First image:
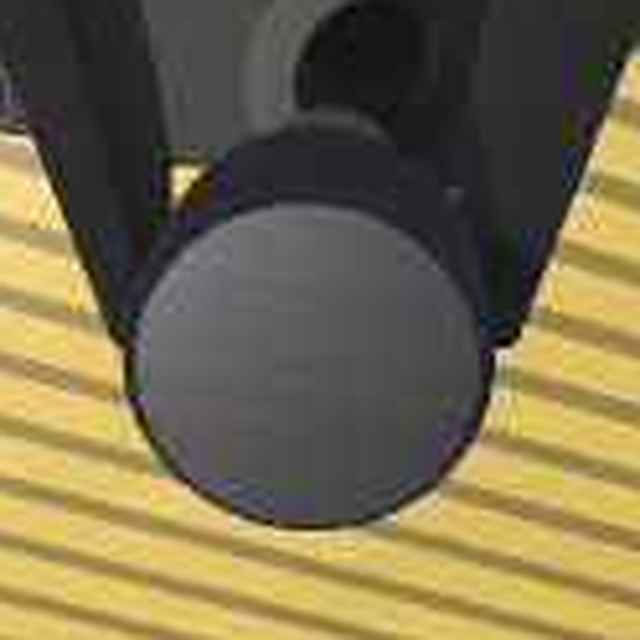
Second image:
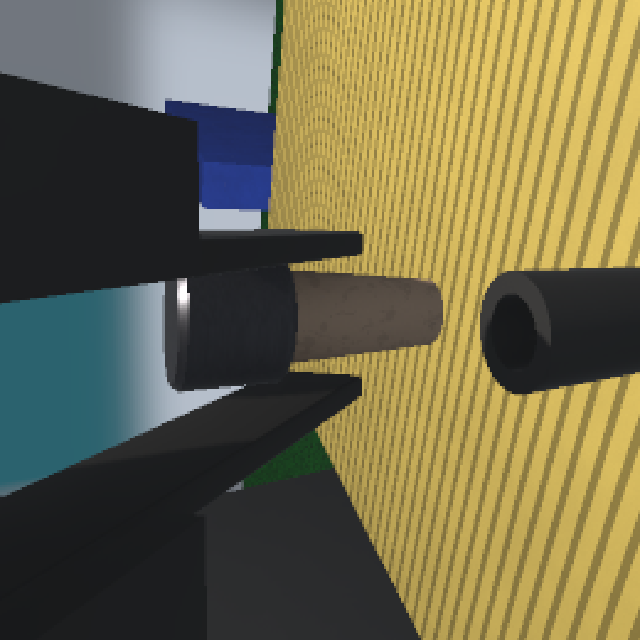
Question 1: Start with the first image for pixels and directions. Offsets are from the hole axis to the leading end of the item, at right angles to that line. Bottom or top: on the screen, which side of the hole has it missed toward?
bottom

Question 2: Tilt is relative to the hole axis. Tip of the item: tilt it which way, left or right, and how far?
2° to the left

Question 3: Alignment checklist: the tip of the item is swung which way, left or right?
right

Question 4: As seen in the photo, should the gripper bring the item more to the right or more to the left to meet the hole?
It should bring it more to the right.

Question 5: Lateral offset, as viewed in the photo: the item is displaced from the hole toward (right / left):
Left

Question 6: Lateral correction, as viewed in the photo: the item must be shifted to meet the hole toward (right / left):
Right
